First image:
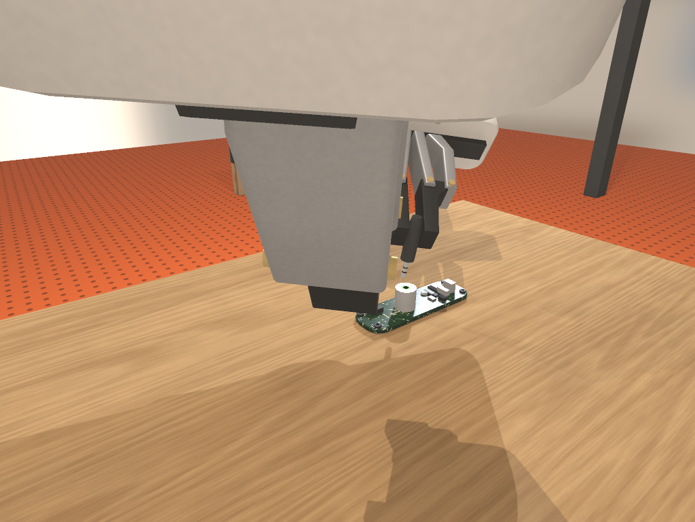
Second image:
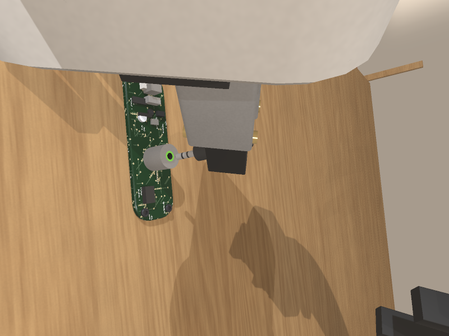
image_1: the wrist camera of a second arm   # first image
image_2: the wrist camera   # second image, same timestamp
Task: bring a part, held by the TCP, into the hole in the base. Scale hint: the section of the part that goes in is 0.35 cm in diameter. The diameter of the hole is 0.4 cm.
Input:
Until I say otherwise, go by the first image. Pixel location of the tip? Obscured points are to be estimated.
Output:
(402, 277)
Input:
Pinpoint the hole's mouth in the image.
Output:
(405, 287)
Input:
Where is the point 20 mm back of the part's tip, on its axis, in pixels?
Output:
(409, 251)
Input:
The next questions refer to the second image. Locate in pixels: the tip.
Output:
(176, 157)
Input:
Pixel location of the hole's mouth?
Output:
(169, 156)
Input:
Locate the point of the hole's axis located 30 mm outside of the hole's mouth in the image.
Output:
(209, 149)
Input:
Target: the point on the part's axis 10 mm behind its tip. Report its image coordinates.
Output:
(191, 153)
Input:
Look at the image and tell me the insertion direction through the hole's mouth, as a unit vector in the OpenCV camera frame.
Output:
[-0.80, 0.09, 0.59]
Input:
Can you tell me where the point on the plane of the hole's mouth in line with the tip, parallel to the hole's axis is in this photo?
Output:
(167, 158)
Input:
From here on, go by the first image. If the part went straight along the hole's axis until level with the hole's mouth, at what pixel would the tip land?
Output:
(402, 287)
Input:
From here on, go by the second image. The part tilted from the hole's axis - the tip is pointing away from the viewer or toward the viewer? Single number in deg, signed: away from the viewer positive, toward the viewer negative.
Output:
-10
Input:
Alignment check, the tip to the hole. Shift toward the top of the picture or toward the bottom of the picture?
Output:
up
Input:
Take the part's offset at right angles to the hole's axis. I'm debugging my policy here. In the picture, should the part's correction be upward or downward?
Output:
Upward
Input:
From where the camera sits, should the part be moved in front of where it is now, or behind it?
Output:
behind
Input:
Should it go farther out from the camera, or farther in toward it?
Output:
Farther out from the camera, 2.0 mm.
